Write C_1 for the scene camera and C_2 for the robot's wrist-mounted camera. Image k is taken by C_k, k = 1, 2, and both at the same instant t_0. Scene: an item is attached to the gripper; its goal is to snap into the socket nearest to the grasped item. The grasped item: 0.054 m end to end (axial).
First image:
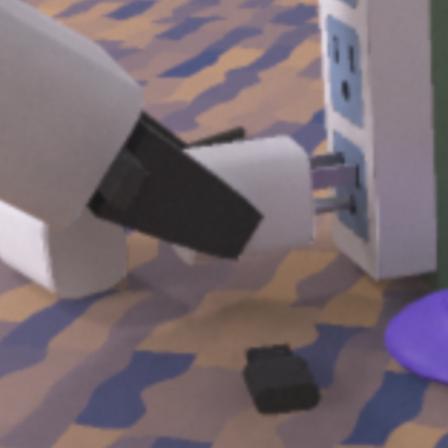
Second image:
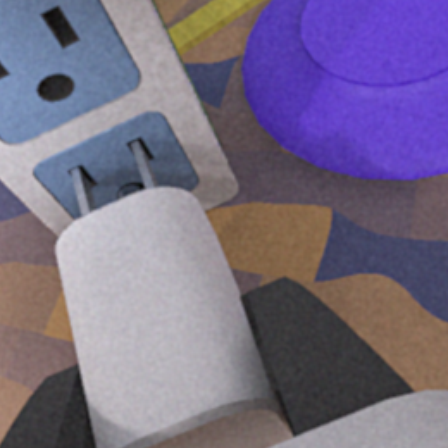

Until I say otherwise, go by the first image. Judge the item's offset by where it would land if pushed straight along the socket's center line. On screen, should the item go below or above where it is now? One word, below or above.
below
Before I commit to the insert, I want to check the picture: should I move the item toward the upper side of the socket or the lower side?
Move it toward the lower side in the picture.
